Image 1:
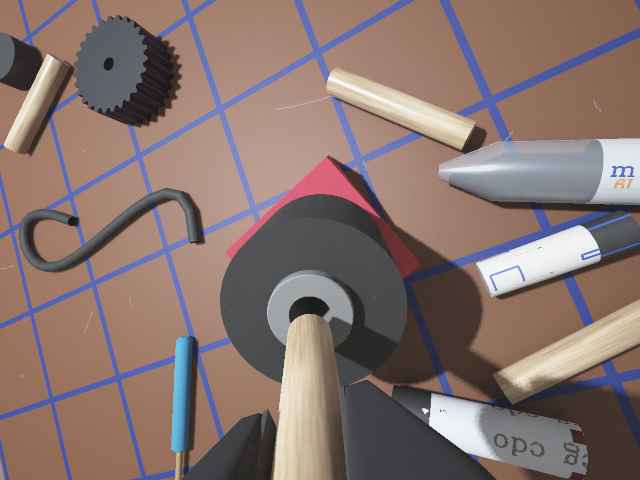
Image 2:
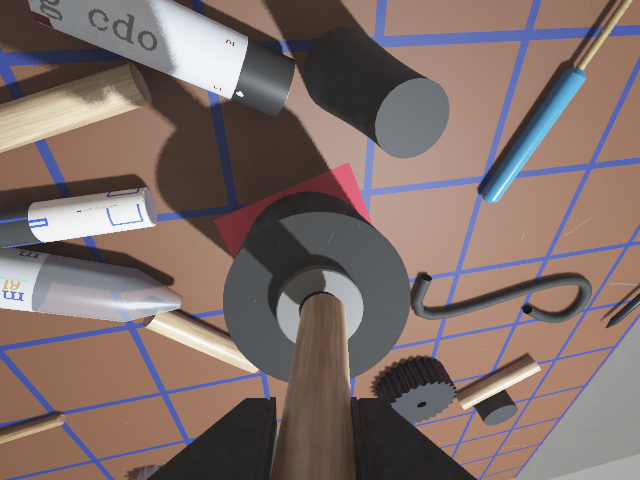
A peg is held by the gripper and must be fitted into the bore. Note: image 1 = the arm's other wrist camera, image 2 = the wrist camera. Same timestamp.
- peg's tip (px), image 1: (309, 334)
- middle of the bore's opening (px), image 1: (310, 316)
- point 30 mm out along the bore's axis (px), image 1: (297, 384)
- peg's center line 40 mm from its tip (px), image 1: (312, 444)
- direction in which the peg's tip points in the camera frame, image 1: [-0.03, -0.19, 0.98]
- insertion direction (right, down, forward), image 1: [0.07, -0.27, 0.96]
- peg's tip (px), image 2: (323, 313)
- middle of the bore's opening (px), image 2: (320, 311)
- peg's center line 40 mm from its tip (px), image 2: (316, 436)
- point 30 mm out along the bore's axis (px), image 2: (332, 376)
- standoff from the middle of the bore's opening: 6.3 mm
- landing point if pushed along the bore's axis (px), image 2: (321, 303)
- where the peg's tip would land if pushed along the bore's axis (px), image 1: (311, 323)
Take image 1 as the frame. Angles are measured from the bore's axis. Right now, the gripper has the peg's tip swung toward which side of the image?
Left
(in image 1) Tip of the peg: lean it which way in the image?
Right
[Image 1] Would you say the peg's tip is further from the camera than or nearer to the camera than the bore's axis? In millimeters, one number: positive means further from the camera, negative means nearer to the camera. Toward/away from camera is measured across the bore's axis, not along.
2.2
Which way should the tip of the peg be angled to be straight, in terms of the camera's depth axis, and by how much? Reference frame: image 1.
Toward the camera, 6°
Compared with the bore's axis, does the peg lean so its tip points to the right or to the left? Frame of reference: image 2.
right
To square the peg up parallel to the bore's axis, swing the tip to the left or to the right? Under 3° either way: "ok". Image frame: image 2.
left
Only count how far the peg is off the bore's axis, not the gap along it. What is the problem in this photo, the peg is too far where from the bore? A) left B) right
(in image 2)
B
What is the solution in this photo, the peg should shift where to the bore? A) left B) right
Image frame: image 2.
A
